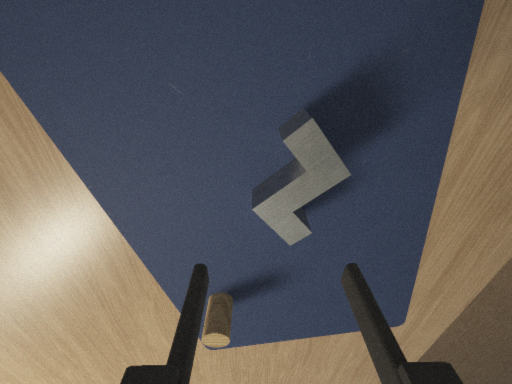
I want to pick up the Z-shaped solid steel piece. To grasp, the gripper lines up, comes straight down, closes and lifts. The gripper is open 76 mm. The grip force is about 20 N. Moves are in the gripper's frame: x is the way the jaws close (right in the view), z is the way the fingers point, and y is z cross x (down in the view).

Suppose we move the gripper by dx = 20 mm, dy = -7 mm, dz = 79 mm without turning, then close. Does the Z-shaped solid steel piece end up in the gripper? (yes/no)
yes

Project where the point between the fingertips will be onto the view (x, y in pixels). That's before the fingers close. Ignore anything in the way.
(290, 191)

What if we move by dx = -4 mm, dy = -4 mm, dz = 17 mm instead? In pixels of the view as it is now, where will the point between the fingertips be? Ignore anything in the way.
(266, 246)

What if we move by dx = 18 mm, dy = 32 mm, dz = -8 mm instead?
(302, 318)

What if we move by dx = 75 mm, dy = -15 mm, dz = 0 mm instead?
(417, 254)

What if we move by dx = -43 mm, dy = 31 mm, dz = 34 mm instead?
(213, 262)
